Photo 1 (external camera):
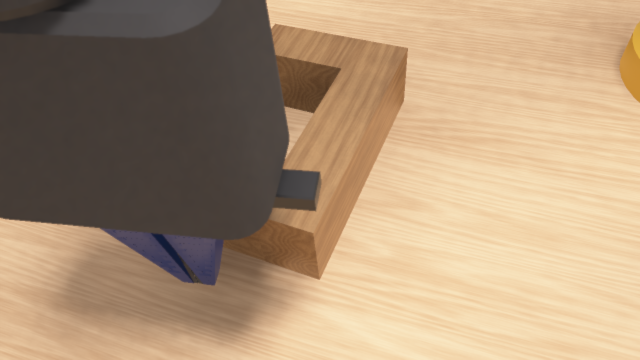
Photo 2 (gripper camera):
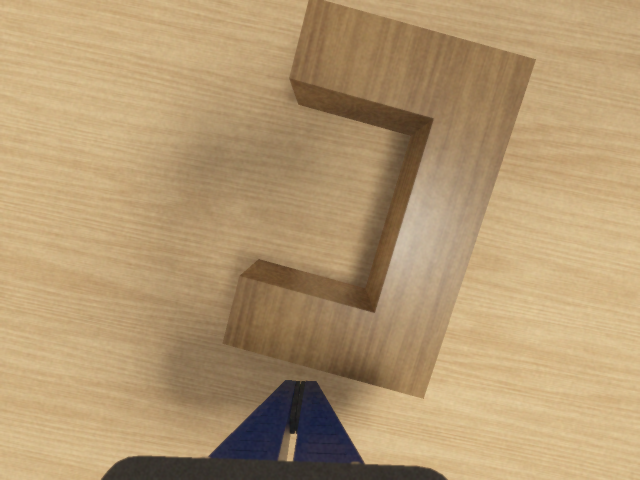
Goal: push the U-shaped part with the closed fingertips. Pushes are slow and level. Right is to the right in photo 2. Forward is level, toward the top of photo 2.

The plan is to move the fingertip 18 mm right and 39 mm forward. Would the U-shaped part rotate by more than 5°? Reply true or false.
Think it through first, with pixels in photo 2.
The push goes from (300, 387) to (346, 291).
In photo 2, it goes mostly up.
The center of mass is at (384, 213).
The push's line passes through the center of mass.
Pushing up, through the center of mass, slides it with almost no turn.
Answer: false
